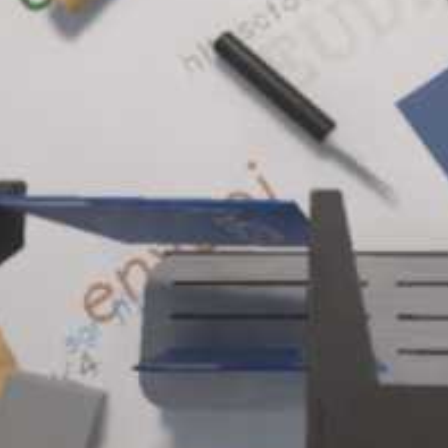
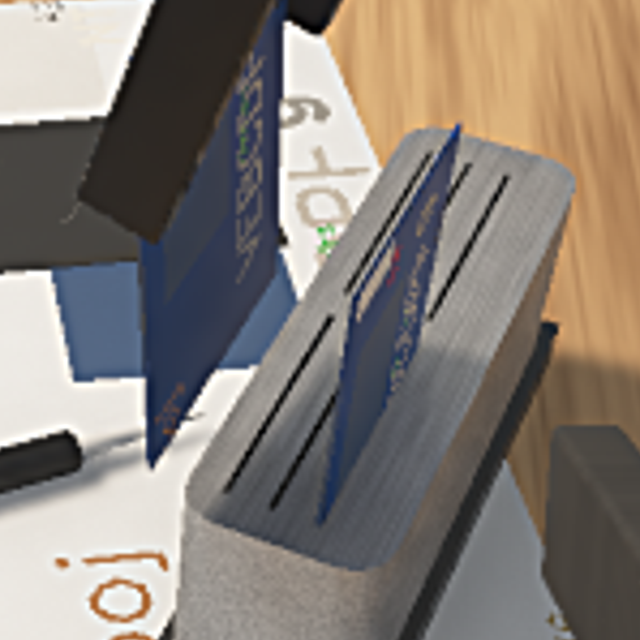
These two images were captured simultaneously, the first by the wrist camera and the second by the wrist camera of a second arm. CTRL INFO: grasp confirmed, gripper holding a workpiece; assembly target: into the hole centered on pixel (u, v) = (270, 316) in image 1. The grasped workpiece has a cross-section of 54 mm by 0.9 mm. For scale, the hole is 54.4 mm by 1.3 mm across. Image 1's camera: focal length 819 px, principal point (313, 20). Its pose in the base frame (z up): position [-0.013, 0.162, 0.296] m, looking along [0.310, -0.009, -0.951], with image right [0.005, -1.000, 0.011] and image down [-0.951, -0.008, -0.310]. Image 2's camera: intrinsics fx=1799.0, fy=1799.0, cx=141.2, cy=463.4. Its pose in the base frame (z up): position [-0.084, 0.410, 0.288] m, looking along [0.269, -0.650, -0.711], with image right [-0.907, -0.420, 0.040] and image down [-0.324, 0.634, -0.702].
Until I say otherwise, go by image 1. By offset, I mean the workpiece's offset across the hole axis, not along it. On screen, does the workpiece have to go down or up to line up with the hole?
Down

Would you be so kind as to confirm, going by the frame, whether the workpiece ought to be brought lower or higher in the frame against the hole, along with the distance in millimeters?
Lower, 18.6 mm

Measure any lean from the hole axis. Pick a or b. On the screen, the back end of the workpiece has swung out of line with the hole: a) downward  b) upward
b

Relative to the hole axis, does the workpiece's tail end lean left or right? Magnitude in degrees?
left, 5°

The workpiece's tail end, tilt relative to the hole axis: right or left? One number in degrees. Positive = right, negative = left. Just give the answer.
-5

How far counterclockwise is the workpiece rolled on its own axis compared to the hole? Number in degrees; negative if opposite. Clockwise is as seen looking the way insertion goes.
-1
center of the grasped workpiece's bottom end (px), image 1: (226, 244)
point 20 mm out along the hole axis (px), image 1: (266, 319)
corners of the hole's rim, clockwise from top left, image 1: (174, 313), (365, 314), (365, 319), (174, 318)
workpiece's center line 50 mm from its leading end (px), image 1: (183, 223)
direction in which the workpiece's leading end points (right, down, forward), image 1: [0.08, 0.35, 0.93]
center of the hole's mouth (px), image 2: (325, 414)
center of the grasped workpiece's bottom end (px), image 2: (215, 367)
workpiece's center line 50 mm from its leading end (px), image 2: (214, 150)
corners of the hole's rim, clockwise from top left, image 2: (369, 330), (375, 332), (276, 506), (269, 504)
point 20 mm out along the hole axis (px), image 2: (337, 333)
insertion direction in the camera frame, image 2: [-0.04, 0.70, 0.71]
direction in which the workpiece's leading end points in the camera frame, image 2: [0.03, 0.65, 0.76]
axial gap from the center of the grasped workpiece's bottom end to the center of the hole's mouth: 13.2 mm
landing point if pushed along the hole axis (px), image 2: (210, 420)
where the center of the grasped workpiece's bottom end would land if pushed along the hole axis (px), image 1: (231, 247)

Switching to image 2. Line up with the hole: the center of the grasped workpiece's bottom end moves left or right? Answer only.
right
